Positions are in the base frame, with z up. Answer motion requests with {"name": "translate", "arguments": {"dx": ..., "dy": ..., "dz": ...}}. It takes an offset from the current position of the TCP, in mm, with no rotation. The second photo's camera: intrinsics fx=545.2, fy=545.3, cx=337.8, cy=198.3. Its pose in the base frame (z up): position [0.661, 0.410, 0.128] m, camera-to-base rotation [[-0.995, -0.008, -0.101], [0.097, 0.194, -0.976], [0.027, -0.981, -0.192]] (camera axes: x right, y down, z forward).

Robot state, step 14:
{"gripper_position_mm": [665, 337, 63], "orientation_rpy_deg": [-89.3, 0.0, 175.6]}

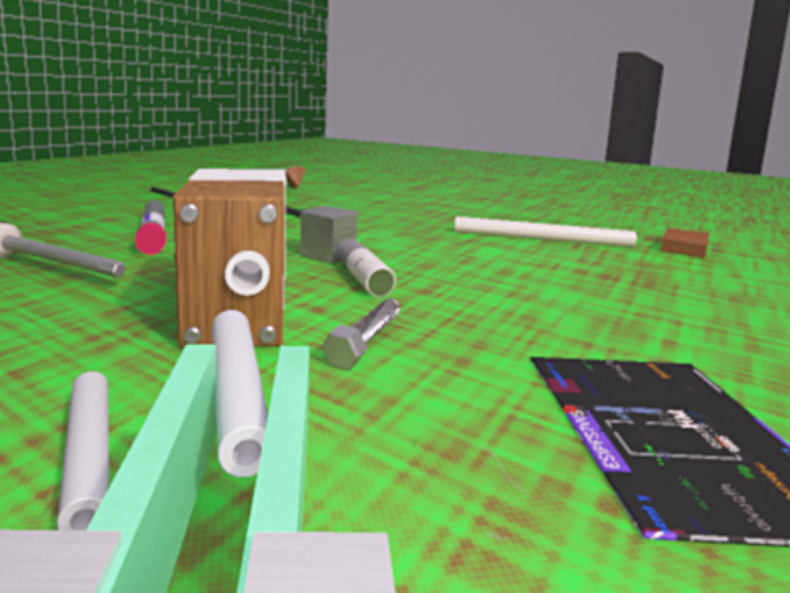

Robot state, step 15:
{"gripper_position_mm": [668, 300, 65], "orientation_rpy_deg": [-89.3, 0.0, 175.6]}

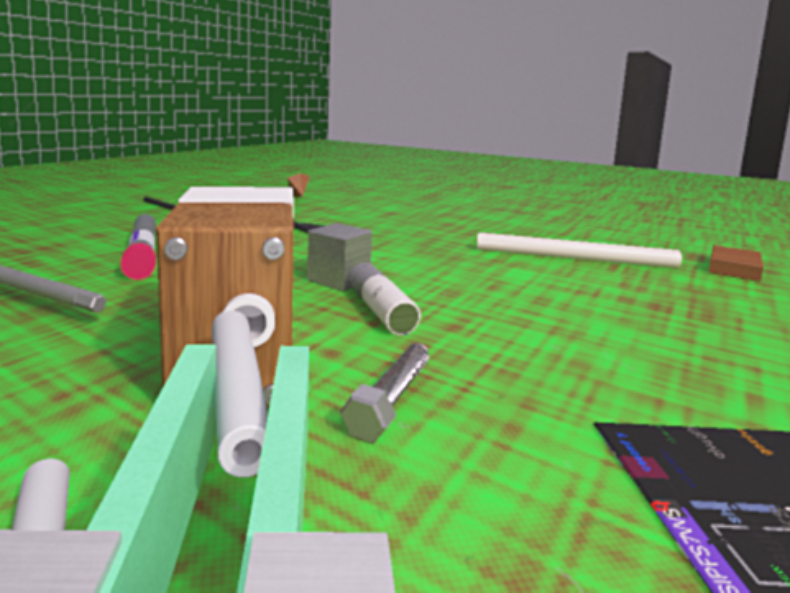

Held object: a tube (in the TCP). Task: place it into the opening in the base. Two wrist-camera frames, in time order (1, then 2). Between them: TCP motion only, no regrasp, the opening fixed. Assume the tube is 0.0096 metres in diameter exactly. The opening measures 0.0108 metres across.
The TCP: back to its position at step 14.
{"name": "translate", "arguments": {"dx": -3, "dy": 37, "dz": -2}}
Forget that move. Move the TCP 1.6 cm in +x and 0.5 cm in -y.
{"name": "translate", "arguments": {"dx": 16, "dy": -5, "dz": 0}}
